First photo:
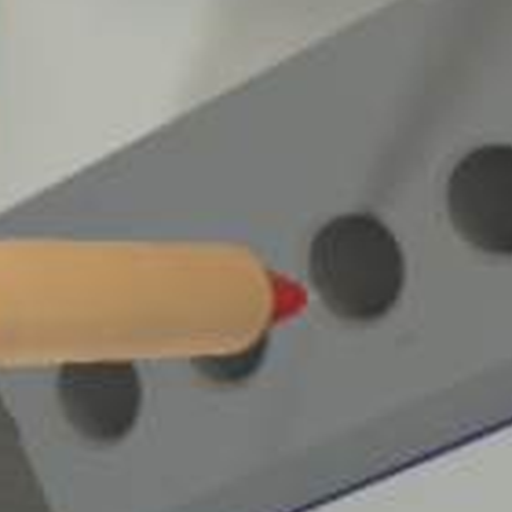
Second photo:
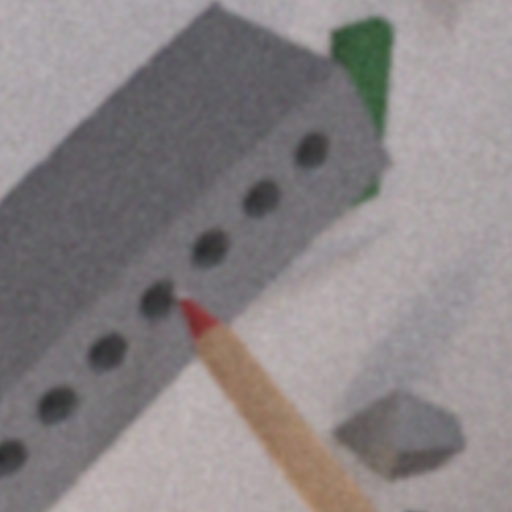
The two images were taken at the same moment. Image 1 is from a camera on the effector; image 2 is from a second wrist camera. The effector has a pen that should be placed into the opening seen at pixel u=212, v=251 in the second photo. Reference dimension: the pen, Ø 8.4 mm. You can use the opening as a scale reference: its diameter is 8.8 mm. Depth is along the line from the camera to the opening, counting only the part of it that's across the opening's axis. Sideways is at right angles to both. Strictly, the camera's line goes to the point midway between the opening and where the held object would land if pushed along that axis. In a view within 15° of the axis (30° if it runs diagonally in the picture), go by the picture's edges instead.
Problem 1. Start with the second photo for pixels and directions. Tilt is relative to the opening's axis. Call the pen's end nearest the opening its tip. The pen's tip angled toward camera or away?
away
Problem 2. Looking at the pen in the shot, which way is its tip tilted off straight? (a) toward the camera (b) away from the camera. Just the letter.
b
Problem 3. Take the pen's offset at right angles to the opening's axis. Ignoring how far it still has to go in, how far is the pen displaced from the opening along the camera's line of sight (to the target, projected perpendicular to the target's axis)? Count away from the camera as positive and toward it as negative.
-2.8 mm
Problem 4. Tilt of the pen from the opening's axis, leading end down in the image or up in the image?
Up
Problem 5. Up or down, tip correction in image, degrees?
Down 9°
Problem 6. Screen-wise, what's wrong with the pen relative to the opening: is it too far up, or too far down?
It's too far down on the screen.
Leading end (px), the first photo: x=314, y=297
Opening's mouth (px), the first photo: x=217, y=331
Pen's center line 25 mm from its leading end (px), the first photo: x=188, y=299
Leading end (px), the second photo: x=174, y=288
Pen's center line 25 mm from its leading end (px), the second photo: x=231, y=364
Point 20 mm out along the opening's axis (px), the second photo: x=272, y=296
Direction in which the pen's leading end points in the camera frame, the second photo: [-0.54, -0.64, 0.55]
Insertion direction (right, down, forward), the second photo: [-0.66, -0.53, 0.54]
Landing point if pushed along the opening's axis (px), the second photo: x=171, y=286
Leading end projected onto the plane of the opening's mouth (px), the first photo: x=321, y=296
